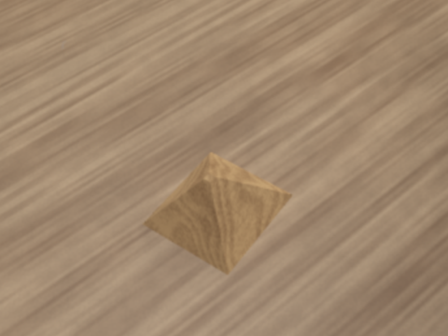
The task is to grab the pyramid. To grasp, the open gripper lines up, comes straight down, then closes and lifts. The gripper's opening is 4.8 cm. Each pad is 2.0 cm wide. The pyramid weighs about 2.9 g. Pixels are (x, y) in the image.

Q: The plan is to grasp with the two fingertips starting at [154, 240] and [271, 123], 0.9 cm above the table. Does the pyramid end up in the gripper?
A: No
